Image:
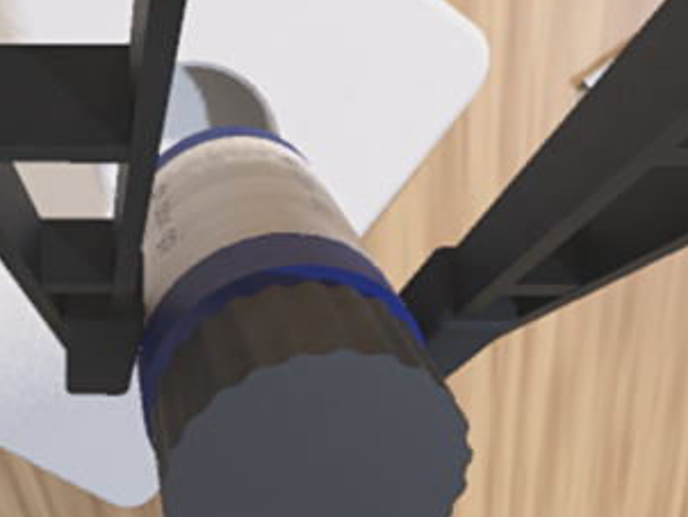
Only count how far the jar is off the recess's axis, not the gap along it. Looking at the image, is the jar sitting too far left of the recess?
No

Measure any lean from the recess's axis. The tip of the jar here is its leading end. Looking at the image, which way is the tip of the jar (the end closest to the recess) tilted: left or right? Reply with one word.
left

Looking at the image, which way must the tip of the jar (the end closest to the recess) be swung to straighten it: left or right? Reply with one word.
right

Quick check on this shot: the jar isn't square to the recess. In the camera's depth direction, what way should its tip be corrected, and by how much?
Away from the camera, 2°

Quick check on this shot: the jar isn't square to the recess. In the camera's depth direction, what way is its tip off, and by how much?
Toward the camera, 2°
